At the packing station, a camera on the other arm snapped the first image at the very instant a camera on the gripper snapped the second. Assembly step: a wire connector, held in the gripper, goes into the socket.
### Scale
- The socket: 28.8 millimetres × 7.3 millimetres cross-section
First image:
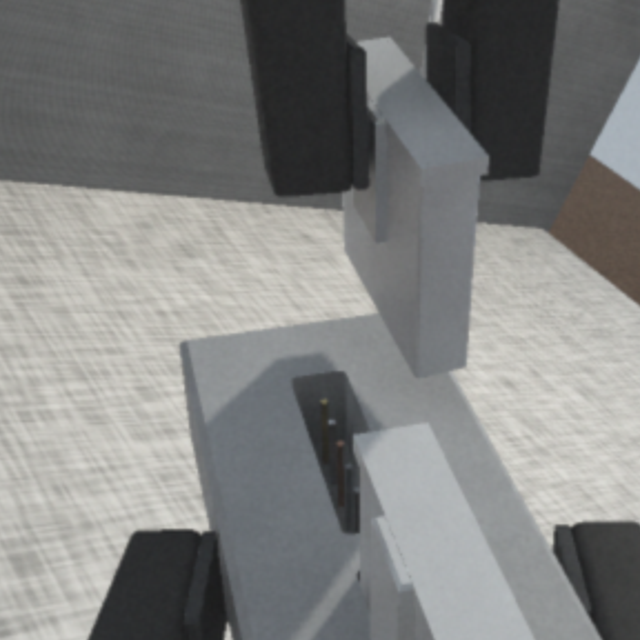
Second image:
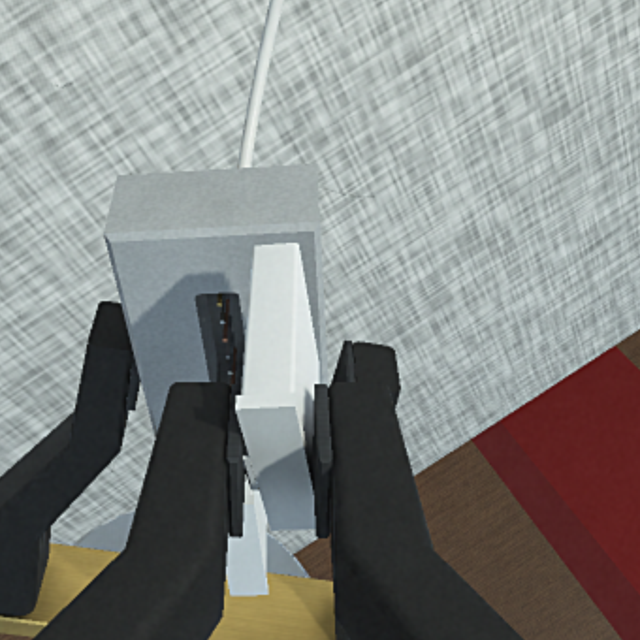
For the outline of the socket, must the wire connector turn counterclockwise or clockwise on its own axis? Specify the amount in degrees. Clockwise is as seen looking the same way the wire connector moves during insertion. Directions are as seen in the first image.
clockwise, 4°
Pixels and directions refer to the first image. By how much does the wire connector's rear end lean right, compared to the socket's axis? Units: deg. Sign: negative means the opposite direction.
-1
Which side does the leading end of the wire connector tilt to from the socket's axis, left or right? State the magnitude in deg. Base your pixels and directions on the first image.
right, 1°
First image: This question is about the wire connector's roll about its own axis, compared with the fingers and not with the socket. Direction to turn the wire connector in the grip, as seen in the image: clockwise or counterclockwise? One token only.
clockwise
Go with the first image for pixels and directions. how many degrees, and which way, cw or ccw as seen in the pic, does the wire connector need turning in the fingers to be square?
8° cw
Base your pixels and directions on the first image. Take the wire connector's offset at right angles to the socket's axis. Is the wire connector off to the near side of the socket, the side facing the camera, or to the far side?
far
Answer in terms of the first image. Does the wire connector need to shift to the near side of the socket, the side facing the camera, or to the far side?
near
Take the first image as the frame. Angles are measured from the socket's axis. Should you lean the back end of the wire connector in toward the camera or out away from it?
away
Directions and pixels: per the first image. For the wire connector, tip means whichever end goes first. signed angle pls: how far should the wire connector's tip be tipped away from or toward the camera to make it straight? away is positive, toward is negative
-5°
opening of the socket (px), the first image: (344, 444)
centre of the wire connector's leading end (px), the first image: (401, 305)
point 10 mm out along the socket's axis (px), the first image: (343, 376)
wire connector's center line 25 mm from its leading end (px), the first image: (403, 128)
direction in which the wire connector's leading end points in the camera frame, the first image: [0.01, 0.75, 0.67]
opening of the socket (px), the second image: (225, 354)
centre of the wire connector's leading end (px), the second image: (287, 308)
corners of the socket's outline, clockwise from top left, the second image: (194, 294), (238, 292), (254, 408), (214, 410)
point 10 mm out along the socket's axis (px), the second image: (223, 399)
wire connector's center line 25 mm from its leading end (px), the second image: (282, 448)
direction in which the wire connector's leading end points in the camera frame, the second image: [0.04, -0.71, 0.70]
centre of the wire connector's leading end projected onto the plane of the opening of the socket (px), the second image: (287, 278)
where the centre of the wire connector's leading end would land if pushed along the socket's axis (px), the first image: (400, 349)
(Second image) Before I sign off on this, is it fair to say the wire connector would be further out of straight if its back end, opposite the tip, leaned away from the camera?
Yes
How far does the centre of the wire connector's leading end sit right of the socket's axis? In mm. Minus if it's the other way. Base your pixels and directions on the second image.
9.8
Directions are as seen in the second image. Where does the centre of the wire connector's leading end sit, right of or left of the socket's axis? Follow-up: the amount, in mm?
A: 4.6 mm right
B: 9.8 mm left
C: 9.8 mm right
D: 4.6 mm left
C
